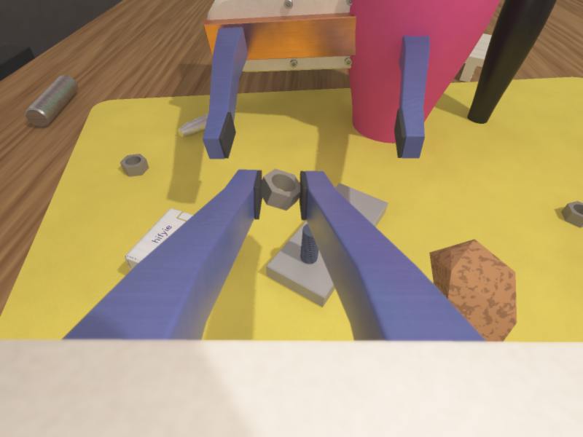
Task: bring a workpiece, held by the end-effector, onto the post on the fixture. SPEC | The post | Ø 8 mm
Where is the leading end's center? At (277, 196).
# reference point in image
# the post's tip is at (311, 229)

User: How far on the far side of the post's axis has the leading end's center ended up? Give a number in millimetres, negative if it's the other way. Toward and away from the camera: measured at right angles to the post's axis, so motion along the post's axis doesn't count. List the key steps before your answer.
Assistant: Leading end at (277, 196), post at (311, 229)
Gap along the axis ≈ 21.6 mm
Pushed straight on, it lands at (277, 236)
Its miss has a component of 9.1 px closer to the camera
Scale that way ≈ 1.79 px/mm
Offset = 9.1 / 1.79 = 5.1 mm
Answer: -5.1
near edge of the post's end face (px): (311, 236)
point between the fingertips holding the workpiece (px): (280, 185)
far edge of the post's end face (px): (312, 222)
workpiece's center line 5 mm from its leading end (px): (282, 186)
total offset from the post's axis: 14.9 mm
